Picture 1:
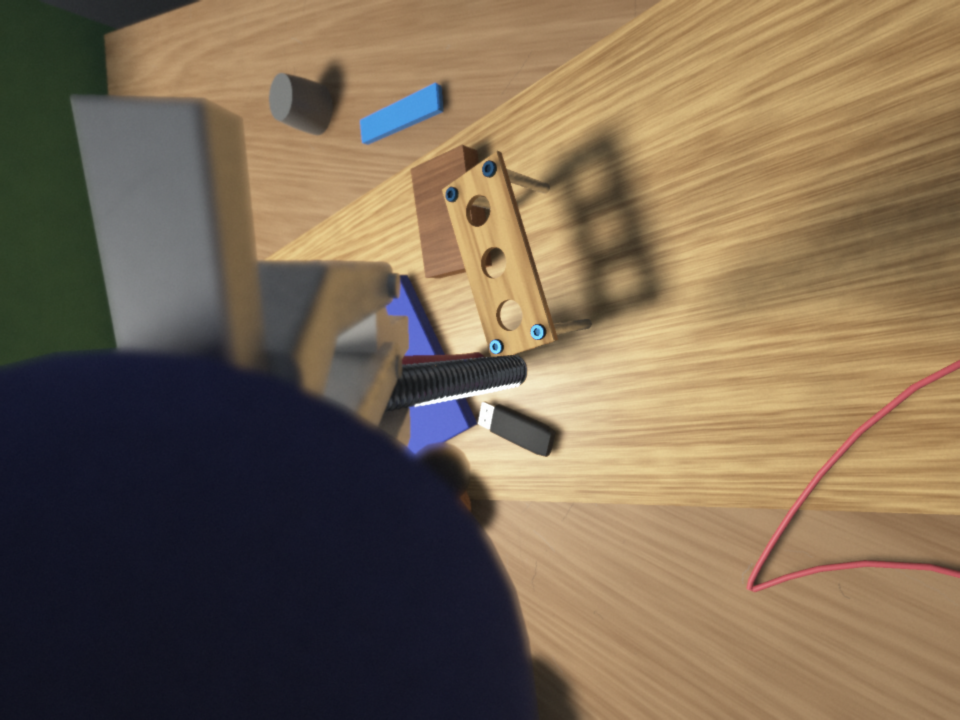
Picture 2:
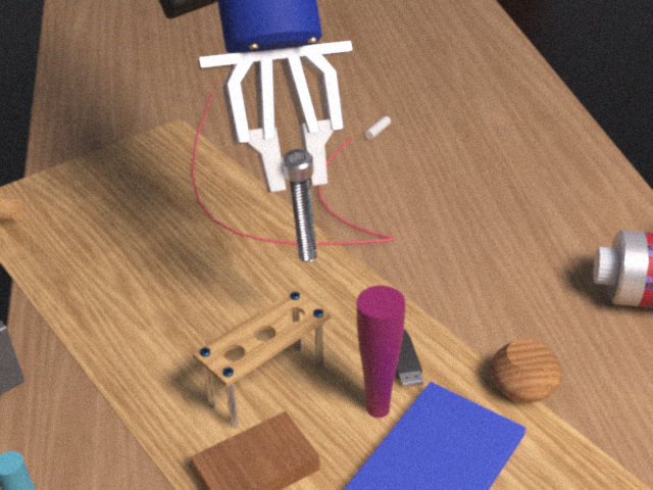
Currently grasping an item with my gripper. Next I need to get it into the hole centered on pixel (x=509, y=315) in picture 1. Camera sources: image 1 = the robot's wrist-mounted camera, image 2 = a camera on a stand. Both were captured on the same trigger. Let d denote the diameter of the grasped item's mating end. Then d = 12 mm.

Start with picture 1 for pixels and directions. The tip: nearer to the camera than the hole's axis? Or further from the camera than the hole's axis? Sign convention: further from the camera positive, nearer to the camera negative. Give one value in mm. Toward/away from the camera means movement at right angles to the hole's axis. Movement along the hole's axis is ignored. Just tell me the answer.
-15.6
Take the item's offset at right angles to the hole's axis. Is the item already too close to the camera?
Yes
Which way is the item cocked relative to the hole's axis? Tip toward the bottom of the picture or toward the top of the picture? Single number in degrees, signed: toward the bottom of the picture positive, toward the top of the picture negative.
4.2
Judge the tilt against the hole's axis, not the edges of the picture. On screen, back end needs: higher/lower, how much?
Lower, 4.2°
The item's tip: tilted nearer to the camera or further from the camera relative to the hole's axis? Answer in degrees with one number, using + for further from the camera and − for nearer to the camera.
-1.2
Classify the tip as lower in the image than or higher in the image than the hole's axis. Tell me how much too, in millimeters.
Lower, 21.8 mm
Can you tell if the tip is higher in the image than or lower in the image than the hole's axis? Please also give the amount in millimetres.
Lower, 21.8 mm
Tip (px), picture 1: [514, 370]
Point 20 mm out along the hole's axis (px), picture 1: [480, 318]
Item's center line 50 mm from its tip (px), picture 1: [412, 385]
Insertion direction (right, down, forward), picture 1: [0.60, -0.13, 0.79]
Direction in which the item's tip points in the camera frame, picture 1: [0.63, -0.06, 0.77]
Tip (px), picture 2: [307, 256]
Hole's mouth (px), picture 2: [294, 314]
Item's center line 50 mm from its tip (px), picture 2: [301, 194]
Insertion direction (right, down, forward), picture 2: [0.02, 0.77, 0.63]
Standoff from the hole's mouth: 26.1 mm
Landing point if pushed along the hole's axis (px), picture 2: [309, 287]
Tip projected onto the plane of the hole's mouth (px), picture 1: [549, 361]
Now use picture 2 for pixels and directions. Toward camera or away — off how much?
24.8 mm away from the camera.
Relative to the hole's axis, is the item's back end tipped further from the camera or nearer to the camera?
Nearer
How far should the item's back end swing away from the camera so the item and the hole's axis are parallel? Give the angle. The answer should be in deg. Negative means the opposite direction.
3.2
